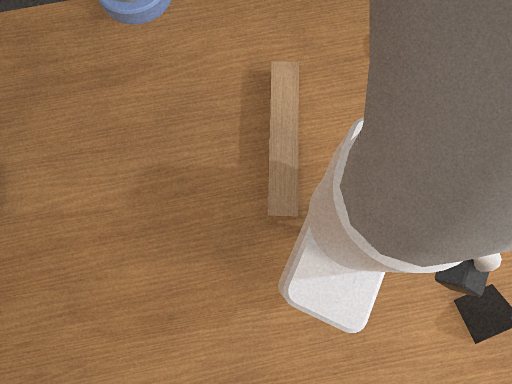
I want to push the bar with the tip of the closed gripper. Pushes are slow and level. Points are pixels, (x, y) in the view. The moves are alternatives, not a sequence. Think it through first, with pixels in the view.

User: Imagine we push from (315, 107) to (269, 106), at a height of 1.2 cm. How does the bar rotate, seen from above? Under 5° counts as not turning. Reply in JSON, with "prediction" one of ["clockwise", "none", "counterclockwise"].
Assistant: Center of mass: (283, 139)
Looking along the push, its line passes 3.7 cm right of the center of mass.
Pushing on the right turns it counterclockwise.
Answer: {"prediction": "counterclockwise"}

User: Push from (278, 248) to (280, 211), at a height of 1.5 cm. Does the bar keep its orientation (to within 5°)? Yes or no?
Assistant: Center of mass: (283, 139)
Looking along the push, its line passes 0.1 cm right of the center of mass.
That leaves almost no lever to turn it.
Answer: Yes

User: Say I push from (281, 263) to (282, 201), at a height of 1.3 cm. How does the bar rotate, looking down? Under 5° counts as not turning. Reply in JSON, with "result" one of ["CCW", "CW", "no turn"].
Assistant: Center of mass: (283, 139)
The line of the push goes through the center of mass.
That leaves almost no lever to turn it.
Answer: {"result": "no turn"}

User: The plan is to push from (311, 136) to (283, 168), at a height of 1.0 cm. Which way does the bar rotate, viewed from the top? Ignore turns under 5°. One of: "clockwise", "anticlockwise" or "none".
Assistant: Center of mass: (283, 139)
Looking along the push, its line passes 2.0 cm left of the center of mass.
Pushing on the left turns it clockwise.
Answer: clockwise

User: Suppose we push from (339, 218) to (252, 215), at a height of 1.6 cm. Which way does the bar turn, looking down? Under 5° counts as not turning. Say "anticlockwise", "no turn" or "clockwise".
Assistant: Center of mass: (283, 139)
Looking along the push, its line passes 8.4 cm left of the center of mass.
Pushing on the left turns it clockwise.
Answer: clockwise

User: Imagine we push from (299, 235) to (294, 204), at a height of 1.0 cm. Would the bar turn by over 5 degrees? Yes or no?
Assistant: Center of mass: (283, 139)
The line of the push goes through the center of mass.
That leaves almost no lever to turn it.
Answer: No

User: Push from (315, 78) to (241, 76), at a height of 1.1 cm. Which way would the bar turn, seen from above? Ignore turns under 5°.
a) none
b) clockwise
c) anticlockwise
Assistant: Center of mass: (283, 139)
Looking along the push, its line passes 7.3 cm right of the center of mass.
Pushing on the right turns it counterclockwise.
Answer: c

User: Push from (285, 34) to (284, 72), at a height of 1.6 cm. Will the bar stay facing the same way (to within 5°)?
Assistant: Center of mass: (283, 139)
The line of the push goes through the center of mass.
That leaves almost no lever to turn it.
Answer: Yes
